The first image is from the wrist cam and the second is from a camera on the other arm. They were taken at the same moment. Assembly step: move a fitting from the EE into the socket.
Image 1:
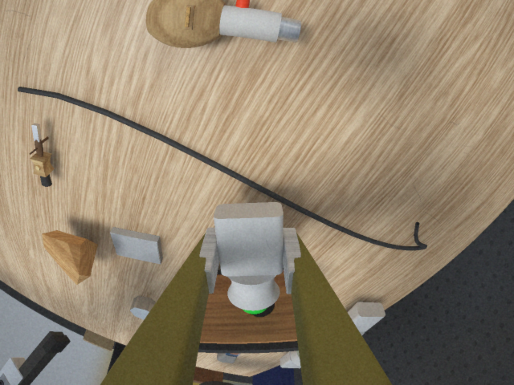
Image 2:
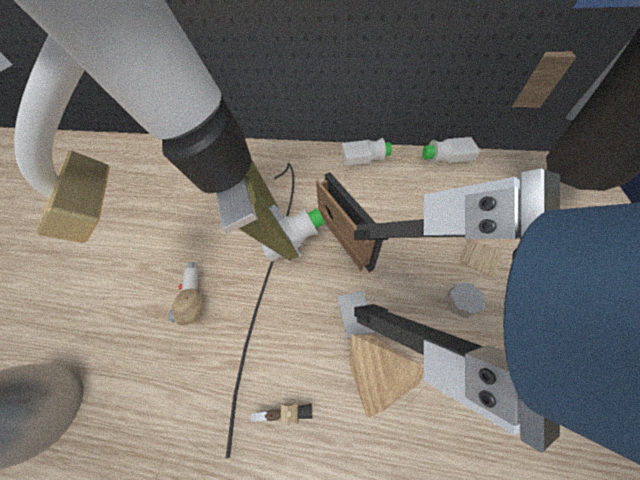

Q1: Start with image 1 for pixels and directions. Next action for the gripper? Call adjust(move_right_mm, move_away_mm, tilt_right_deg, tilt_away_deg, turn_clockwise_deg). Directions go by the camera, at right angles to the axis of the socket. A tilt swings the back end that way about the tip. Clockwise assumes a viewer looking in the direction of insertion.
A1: adjust(4.1, 4.6, -10, -12, 0)
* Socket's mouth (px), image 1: (260,304)
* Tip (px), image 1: (254,303)
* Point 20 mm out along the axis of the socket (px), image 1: (256,290)
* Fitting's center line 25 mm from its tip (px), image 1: (252,277)
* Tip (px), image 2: (321,215)
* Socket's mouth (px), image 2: (328,213)
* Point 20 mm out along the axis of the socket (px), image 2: (313,220)
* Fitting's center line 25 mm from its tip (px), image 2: (302,226)
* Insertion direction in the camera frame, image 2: [0.87, -0.44, 0.23]
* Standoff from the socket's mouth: 10.8 mm
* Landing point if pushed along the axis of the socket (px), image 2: (329,211)
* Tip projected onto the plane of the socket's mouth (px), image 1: (256,310)
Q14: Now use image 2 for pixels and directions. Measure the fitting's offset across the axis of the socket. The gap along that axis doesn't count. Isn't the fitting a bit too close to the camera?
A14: Yes
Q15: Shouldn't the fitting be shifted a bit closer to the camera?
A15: No
